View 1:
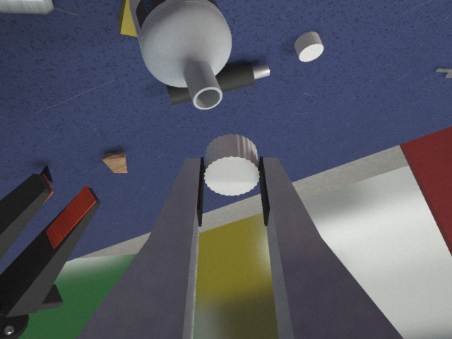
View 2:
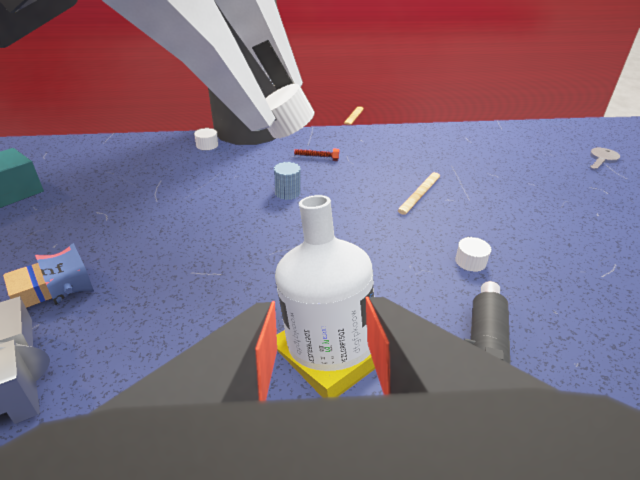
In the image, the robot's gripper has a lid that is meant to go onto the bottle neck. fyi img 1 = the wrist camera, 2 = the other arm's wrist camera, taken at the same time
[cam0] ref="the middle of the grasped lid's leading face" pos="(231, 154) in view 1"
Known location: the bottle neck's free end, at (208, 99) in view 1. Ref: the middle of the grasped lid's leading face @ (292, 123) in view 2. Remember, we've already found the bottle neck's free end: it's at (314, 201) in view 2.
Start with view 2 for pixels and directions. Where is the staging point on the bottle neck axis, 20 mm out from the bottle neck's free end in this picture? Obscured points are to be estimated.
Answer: (309, 157)
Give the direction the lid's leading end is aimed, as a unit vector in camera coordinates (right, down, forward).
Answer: [0.47, 0.70, 0.54]
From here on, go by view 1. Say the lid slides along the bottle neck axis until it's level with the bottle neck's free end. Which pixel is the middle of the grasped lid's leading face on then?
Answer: (205, 91)
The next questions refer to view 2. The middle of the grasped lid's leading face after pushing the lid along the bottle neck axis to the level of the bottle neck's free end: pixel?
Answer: (303, 201)
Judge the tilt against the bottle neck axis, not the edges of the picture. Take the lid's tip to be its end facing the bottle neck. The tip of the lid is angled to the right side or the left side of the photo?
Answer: It is angled to the right side.
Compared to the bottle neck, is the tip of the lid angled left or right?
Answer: Right.
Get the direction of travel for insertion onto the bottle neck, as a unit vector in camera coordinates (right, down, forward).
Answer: [0.11, 0.88, 0.47]
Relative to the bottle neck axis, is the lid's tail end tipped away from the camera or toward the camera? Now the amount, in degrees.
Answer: Toward, 7°
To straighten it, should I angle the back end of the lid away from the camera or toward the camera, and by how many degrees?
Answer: Away from the camera, 7 degrees
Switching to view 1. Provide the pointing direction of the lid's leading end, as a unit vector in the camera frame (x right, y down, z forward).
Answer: [-0.01, -0.68, 0.73]
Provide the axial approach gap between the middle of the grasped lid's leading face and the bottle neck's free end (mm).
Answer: 34 mm
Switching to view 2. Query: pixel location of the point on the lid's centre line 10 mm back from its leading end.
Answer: (280, 102)
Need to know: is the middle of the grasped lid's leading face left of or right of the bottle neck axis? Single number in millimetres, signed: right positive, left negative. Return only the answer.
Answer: -5
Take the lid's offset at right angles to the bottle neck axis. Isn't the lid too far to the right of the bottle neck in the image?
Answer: No
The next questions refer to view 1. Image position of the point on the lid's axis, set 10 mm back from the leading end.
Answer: (231, 173)
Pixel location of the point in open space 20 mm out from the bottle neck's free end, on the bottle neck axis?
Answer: (221, 132)
